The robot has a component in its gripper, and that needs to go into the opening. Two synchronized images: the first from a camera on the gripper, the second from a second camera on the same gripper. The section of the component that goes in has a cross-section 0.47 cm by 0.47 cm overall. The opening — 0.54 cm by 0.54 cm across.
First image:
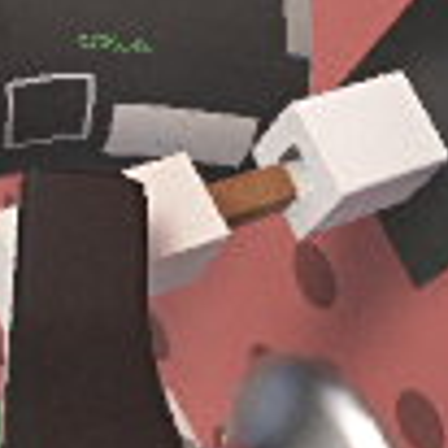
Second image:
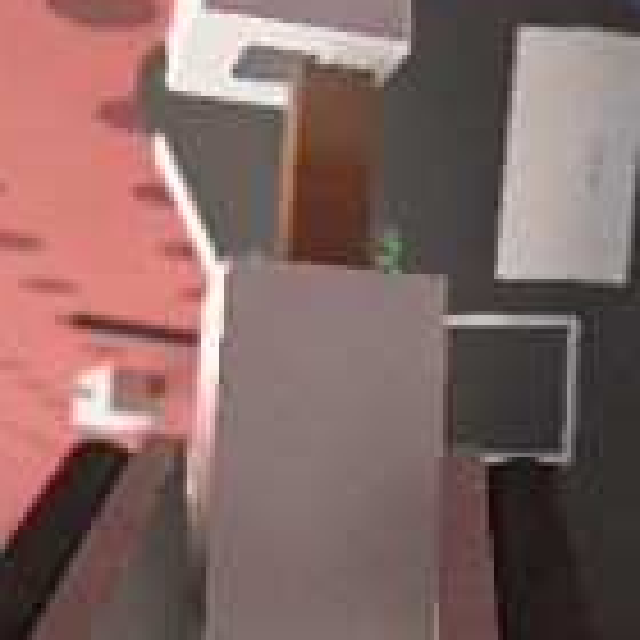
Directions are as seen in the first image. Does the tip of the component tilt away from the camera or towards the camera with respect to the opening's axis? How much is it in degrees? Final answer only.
0 deg
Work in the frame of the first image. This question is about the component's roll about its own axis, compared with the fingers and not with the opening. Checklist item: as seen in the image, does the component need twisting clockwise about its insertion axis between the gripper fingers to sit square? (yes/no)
No
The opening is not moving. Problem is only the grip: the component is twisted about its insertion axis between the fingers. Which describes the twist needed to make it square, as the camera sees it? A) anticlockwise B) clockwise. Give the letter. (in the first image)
A
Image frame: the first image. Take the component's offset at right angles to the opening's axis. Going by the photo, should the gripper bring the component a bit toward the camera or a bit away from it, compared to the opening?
A bit toward the camera, 2.9 mm.
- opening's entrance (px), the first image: [295, 172]
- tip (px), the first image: [283, 186]
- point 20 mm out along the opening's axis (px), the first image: [148, 222]
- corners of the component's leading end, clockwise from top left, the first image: [281, 159], [300, 193], [285, 212], [267, 179]
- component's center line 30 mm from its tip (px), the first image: [58, 263]
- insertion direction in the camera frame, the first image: [0.86, -0.31, 0.40]
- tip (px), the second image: [331, 79]
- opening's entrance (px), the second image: [282, 67]
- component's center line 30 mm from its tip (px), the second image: [306, 583]
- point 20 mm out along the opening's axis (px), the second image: [260, 396]
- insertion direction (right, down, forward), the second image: [0.02, -0.93, 0.37]
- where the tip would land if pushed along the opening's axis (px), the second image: [331, 73]
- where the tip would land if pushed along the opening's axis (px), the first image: [285, 185]
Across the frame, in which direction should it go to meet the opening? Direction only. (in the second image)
left
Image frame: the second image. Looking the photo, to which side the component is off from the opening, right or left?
Right
